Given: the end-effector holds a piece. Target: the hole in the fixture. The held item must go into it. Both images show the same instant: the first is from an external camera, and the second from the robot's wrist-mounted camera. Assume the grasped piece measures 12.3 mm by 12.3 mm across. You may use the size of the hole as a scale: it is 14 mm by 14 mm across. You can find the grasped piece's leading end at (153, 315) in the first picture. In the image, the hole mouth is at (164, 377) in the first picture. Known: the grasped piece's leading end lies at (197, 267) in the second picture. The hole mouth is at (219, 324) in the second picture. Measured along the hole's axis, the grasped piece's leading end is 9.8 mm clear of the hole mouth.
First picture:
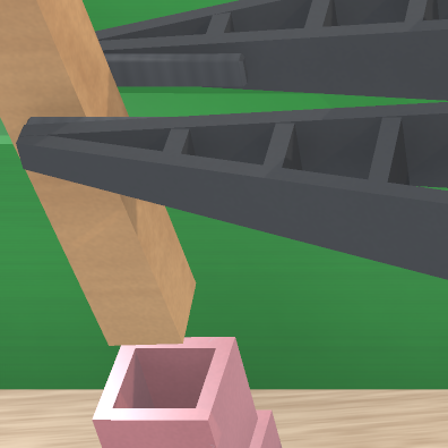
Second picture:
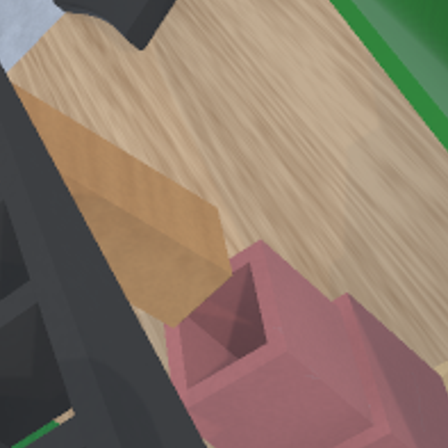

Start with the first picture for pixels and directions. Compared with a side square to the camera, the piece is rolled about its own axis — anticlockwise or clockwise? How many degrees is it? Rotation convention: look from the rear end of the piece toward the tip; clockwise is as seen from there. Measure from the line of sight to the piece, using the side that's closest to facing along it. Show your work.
Across its tip, its midline runs from (116, 316) to (190, 314)
Square to the camera, that would run from (117, 330) to (188, 300)
So it's rolled about 29° clockwise
Final answer: clockwise, 29°
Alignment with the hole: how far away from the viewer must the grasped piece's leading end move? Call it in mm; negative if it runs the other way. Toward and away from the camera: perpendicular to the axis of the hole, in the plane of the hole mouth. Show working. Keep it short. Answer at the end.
The first picture: tip at (153, 315), hole at (164, 377)
The second picture: tip at (197, 267), hole at (219, 324)
Let g be the gap along the axis, d the offset away from the first picture's camera, and s the offset to the right in the first picture
s ≈ 1.2 mm
In the first picture it looks 10.1 mm out along the axis: 0.76 g + 0.65 d = 10.1
In the second picture it looks -4.0 mm across the axis (down is positive): -0.99 d + 0.11 s = -4.0
Solving: g = 9.7 mm, d = 4.2 mm
Final answer: -4.2
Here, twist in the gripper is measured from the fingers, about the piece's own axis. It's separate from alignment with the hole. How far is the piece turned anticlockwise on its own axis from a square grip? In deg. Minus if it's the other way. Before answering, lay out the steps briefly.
Across its tip, its midline runs from (116, 316) to (190, 314)
Square in the fingers, that would run from (116, 316) to (190, 314)
So it's rolled about 0°
Final answer: 0
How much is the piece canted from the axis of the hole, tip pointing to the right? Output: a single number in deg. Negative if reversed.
4
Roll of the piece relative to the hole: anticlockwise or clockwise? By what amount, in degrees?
anticlockwise, 2°
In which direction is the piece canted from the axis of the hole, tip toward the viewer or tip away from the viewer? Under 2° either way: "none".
away
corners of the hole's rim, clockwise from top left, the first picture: (135, 348), (216, 347), (195, 408), (112, 408)
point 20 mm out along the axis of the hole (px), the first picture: (135, 284)
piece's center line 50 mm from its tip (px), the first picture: (58, 97)
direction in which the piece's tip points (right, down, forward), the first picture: [0.14, 0.64, 0.76]
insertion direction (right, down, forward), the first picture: [0.13, 0.76, 0.64]
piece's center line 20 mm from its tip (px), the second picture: (83, 200)
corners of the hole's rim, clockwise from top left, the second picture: (176, 307), (249, 261), (267, 343), (187, 389)
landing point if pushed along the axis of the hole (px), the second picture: (242, 305)
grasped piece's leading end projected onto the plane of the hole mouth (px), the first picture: (167, 359)
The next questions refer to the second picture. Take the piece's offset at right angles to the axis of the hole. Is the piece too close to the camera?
Yes.
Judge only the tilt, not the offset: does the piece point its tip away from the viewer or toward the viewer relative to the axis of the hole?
toward
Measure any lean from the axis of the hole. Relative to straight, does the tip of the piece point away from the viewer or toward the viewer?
toward
